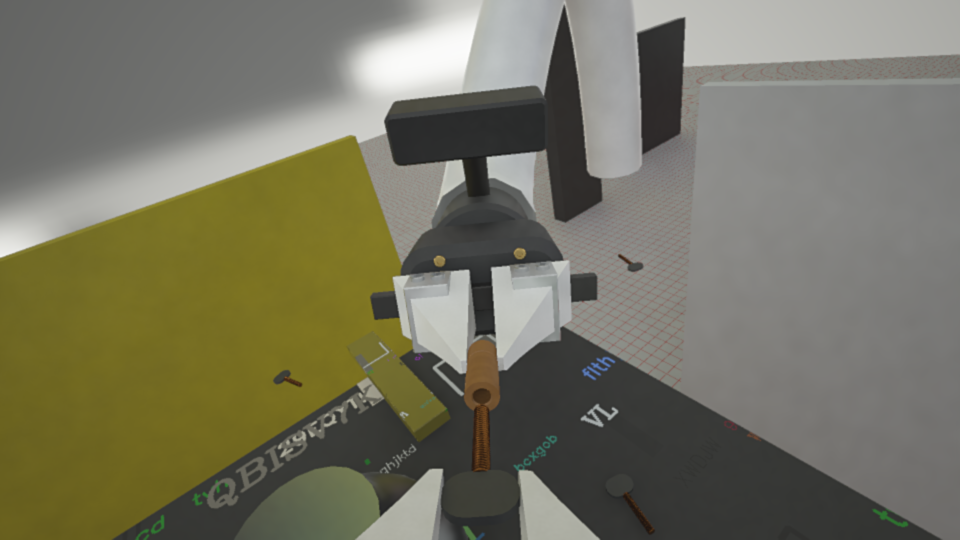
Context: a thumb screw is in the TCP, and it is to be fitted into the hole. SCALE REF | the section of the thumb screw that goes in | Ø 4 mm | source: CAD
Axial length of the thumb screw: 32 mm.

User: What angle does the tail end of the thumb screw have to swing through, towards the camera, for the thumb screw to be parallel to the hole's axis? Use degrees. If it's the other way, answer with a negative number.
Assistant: 0.0
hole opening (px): (481, 397)
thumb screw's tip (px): (481, 410)
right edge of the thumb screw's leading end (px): (489, 410)
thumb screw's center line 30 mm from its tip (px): (480, 513)
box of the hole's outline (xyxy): [472, 389, 491, 405]
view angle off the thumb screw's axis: 36.4°
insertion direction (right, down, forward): [0.01, -0.31, 0.95]
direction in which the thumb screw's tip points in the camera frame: [0.01, -0.31, 0.95]
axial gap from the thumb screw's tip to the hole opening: 5.5 mm
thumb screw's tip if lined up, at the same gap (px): (481, 410)
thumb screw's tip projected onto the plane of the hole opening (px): (481, 397)
